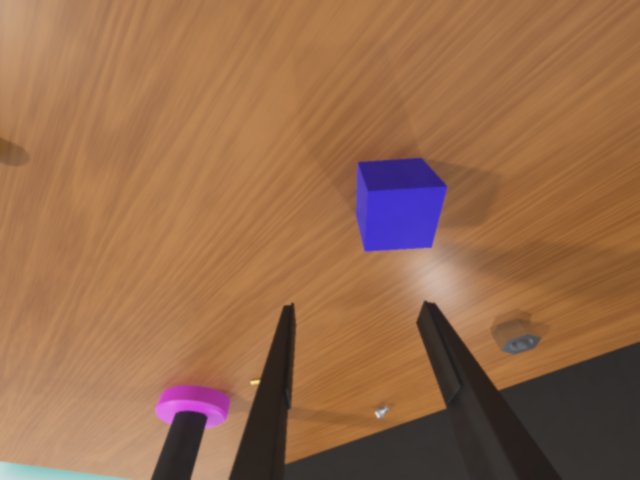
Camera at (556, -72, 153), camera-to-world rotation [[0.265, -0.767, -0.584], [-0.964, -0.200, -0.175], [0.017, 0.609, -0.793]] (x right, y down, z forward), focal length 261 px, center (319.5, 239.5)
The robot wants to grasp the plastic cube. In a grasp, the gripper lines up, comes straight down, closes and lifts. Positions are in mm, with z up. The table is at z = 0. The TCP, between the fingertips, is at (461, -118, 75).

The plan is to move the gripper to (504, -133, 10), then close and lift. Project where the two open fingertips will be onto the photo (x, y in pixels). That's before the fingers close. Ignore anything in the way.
(341, 182) and (442, 181)

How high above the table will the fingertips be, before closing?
10 mm

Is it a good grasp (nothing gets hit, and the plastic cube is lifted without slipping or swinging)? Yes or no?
Yes

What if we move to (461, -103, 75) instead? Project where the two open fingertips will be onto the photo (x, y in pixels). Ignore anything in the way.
(263, 309) and (390, 306)

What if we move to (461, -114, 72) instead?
(286, 307) and (409, 305)

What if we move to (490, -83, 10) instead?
(253, 183) and (355, 181)

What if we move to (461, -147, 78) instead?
(351, 328) and (473, 326)
